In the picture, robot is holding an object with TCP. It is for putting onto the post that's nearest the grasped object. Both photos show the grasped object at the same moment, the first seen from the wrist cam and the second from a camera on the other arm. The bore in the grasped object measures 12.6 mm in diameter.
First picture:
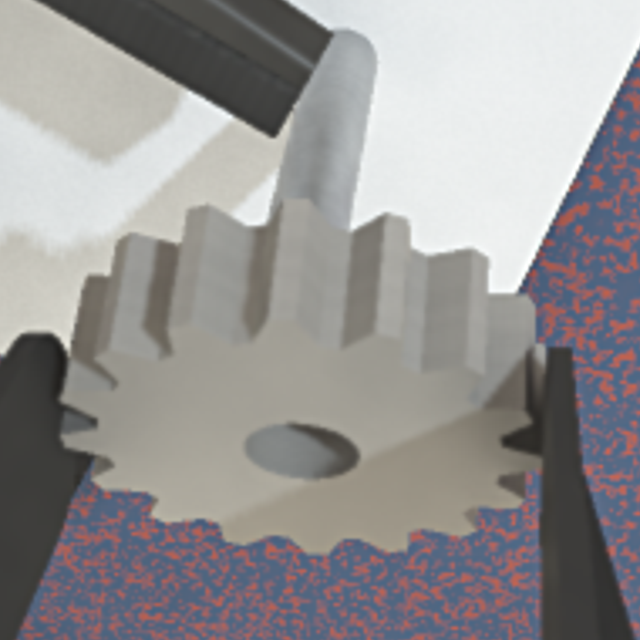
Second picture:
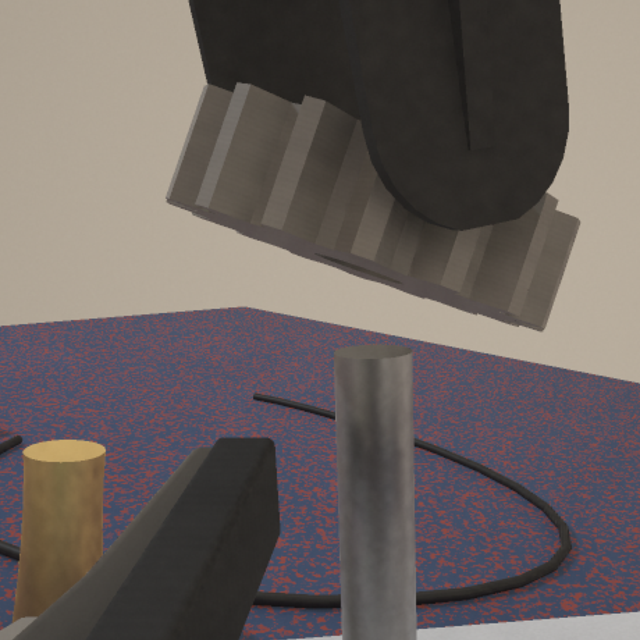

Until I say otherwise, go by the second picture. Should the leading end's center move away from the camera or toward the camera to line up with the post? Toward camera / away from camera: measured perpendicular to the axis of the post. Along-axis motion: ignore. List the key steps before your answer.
The second picture: leading end at (359, 269), post at (373, 351)
The first picture: leading end at (314, 341), post at (294, 288)
Let g be the gap along the axis, d the offset away from the second picture's camera, and s the offset to the right in the second picture
s ≈ -1.5 mm
In the second picture it looks 11.0 mm out along the axis: 0.98 g + 0.19 d = 11.0
In the first picture it looks 3.4 mm across the axis (right is positive): 0.98 d - 0.17 s = 3.4
Solving: g = 10.6 mm, d = 3.2 mm
Final answer: toward

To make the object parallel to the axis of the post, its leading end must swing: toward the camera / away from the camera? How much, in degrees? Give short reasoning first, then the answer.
If it were straight, the object would be seen about 85° from end-on
It's seen about 93° from end-on
Its back end leans 93 - 85 = 8° away from the camera, so its leading end points toward the camera
Final answer: away, 8°

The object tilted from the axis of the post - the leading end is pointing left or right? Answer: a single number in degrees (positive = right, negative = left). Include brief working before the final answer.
Leading end at (359, 269)
10 mm back along its center line: (383, 198)
If it were straight, that would be at (357, 193)
The difference has a component of 26.0 px right
At about 7.58 px/mm, that's 26.0 / 7.58 = 3.4 mm
Its back end leans asin(3.4 / 10) = 20° that way, so its leading end points left
Final answer: -20
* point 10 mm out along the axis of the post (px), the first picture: (283, 338)
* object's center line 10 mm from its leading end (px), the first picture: (305, 417)
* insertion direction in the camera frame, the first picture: [0.04, -0.61, 0.79]
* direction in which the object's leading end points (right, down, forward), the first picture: [0.05, -0.86, 0.50]
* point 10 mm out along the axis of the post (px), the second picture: (371, 276)
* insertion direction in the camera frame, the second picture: [0.01, 0.99, 0.16]
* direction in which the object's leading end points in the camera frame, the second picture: [-0.32, 0.95, -0.02]
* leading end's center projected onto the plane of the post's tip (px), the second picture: (361, 347)
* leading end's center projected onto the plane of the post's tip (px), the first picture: (324, 288)
